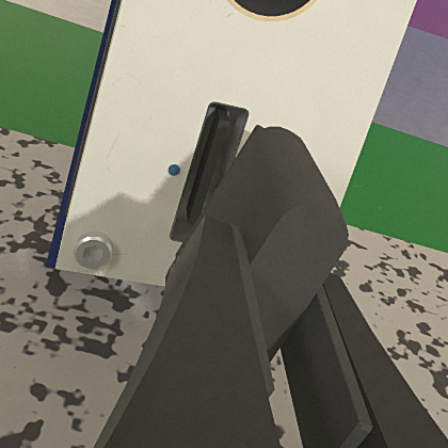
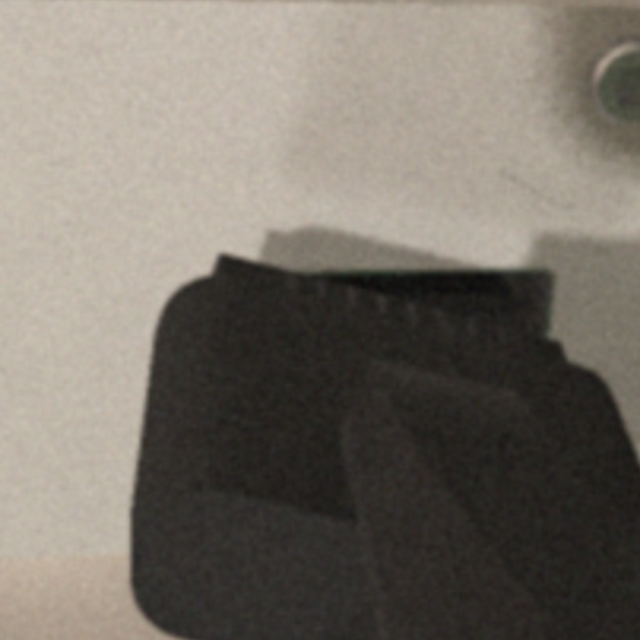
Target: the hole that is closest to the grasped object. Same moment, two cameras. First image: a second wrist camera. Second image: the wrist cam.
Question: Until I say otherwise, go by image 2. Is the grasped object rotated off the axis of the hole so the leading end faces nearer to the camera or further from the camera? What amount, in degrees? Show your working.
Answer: If it were straight, the grasped object would be seen about 30° from end-on
It's seen about 29° from end-on
Its back end leans 30 - 29 = 1° nearer to the camera, so its leading end points further from the camera
=> further, 1°
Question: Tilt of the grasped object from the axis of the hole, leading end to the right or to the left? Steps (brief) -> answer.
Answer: Leading end at (381, 330)
10 mm back along its center line: (392, 404)
If it were straight, that would be at (401, 404)
The difference has a component of 9.1 px to the left
At about 15.22 px/mm, that's 9.1 / 15.22 = 0.6 mm
Its back end leans asin(0.6 / 10) = 3° that way, so its leading end points to the right
=> right
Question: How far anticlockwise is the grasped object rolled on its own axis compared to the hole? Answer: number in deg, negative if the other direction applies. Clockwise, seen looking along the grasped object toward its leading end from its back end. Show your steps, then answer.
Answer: Across its leading end, its midline runs from (206, 285) to (549, 373)
Matched to the hole, that would run from (199, 328) to (559, 332)
So it's rolled about 15° clockwise
=> -15
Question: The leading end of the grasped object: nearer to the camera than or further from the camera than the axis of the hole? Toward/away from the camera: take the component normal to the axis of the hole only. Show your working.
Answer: Image 2: leading end at (381, 330), hole at (380, 311)
Image 1: leading end at (230, 197), hole at (208, 176)
Let g be the gap along the axis, d the offset away from image 2's camera, and s the offset to the right in image 2
s ≈ -0.3 mm
In image 2 it looks 1.4 mm out along the axis: 0.49 g + 0.87 d = 1.4
In image 1 it looks 3.0 mm across the axis (right is positive): -0.99 d - 0.1 s = 3.0
Solving: g = 8.2 mm, d = -3.0 mm
=> nearer
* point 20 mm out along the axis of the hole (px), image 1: (217, 242)
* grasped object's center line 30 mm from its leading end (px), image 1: (258, 309)
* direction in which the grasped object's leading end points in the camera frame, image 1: [-0.17, -0.27, 0.95]
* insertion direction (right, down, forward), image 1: [-0.15, -0.32, 0.93]
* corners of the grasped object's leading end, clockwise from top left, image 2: (218, 249), (563, 340), (536, 407), (195, 320)
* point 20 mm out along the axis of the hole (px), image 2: (420, 457)
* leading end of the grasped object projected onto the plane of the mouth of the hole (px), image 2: (367, 278)
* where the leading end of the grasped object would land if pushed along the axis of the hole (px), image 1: (225, 173)
